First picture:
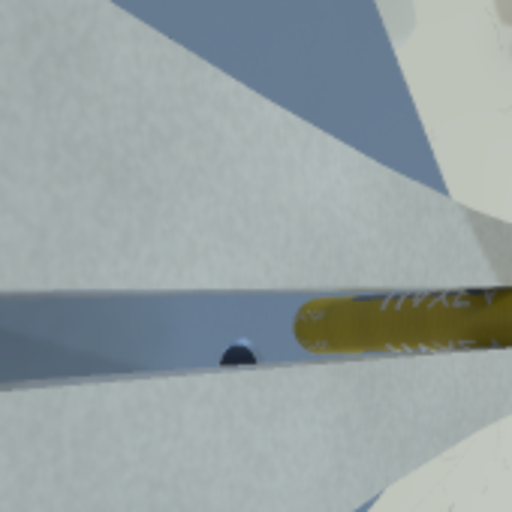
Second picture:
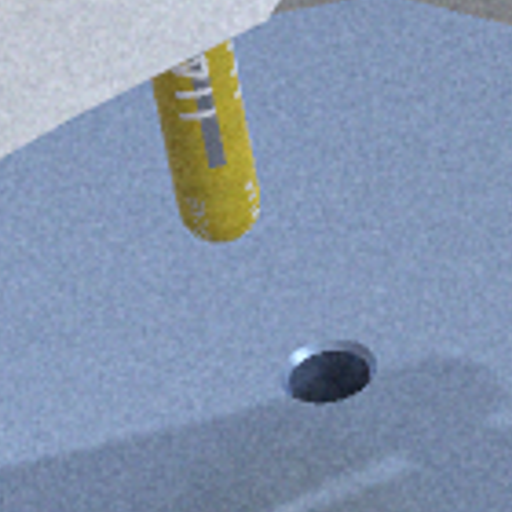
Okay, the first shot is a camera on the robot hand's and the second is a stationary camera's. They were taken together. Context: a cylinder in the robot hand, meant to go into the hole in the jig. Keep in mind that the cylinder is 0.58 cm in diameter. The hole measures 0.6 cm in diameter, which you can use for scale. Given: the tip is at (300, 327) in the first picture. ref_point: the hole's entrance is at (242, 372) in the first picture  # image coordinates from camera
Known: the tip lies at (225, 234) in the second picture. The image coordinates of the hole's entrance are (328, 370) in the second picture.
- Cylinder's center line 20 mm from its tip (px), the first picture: (462, 319)
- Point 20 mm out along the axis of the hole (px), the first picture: (393, 367)
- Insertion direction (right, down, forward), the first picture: [-0.89, 0.05, 0.46]
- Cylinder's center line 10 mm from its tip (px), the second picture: (203, 121)
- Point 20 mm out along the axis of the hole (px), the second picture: (289, 152)
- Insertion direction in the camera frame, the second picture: [0.04, 0.82, 0.57]
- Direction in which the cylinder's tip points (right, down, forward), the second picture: [0.04, 0.82, 0.57]
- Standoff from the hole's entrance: 12 mm
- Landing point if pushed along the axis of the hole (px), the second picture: (250, 358)
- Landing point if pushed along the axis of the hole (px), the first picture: (213, 331)
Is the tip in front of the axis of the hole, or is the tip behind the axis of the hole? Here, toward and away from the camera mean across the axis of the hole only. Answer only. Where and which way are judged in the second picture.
Behind
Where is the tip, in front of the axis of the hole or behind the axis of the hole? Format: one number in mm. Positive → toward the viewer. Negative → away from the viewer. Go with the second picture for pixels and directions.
-3
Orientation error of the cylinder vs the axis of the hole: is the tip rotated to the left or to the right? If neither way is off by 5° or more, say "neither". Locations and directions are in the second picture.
neither
